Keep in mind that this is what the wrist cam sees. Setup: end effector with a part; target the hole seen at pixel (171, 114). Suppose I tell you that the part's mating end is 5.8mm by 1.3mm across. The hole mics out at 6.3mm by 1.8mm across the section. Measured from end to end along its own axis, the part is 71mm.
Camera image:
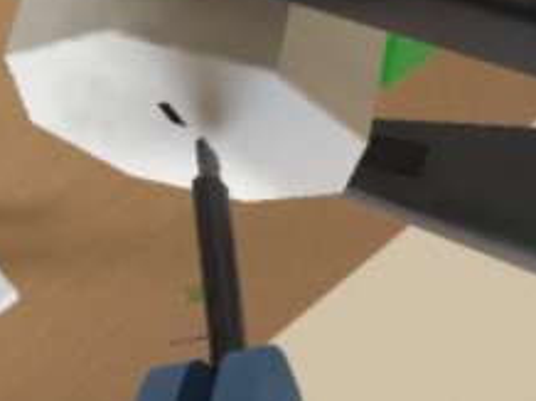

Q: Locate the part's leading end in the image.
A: (206, 147)
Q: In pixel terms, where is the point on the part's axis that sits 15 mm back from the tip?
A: (218, 257)
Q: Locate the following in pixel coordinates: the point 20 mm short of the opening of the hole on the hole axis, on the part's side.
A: (135, 268)
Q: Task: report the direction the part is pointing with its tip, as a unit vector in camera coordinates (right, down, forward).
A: [-0.15, -0.95, 0.28]
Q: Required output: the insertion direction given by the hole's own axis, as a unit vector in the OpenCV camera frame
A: [0.17, -0.96, 0.22]
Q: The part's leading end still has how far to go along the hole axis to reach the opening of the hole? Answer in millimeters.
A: 2.0 mm
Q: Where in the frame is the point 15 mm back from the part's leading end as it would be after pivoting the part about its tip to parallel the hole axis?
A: (181, 259)
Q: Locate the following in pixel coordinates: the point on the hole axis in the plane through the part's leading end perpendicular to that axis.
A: (167, 129)
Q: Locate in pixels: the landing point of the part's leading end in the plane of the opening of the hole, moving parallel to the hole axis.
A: (209, 133)
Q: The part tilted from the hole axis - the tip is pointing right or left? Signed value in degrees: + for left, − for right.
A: 17
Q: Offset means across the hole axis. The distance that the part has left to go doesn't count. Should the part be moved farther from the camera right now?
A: No
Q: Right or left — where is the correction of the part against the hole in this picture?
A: Left
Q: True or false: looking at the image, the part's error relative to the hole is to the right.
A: True
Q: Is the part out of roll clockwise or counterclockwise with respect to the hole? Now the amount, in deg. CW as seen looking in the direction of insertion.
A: 0 degrees
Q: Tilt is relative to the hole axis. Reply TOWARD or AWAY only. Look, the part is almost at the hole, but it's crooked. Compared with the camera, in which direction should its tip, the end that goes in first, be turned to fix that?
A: TOWARD
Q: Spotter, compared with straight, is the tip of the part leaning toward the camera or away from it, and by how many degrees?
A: Away from the camera, 9°
